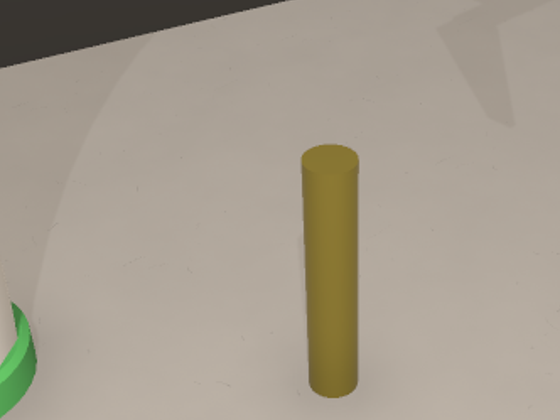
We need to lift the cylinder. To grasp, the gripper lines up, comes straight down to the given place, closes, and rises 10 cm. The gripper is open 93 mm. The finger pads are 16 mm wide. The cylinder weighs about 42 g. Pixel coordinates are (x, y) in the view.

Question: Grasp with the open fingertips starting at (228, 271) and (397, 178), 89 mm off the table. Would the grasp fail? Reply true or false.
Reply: false
